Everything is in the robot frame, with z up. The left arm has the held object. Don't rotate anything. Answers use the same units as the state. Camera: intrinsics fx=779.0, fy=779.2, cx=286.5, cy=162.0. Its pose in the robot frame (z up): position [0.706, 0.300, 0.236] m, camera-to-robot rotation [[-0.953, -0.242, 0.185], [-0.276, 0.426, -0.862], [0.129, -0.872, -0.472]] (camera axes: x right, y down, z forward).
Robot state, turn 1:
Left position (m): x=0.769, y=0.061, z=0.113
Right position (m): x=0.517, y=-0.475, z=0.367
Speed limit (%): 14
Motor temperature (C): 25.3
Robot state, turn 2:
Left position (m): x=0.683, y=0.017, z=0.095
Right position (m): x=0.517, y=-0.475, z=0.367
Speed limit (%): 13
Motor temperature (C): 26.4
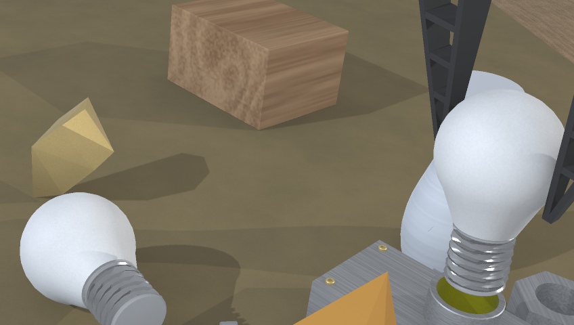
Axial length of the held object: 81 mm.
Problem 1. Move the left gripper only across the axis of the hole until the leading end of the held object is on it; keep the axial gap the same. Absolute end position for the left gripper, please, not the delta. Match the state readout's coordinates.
x=0.684, y=0.015, z=0.095
